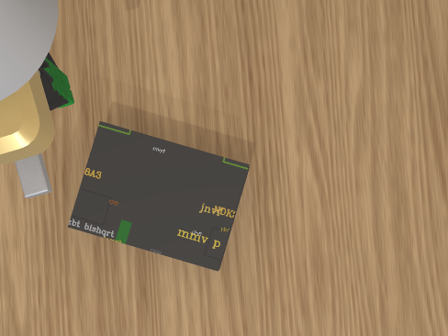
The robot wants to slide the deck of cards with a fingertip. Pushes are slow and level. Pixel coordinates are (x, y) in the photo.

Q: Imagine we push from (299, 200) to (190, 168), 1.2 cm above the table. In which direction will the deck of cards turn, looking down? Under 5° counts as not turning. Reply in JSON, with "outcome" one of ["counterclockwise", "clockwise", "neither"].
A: {"outcome": "counterclockwise"}
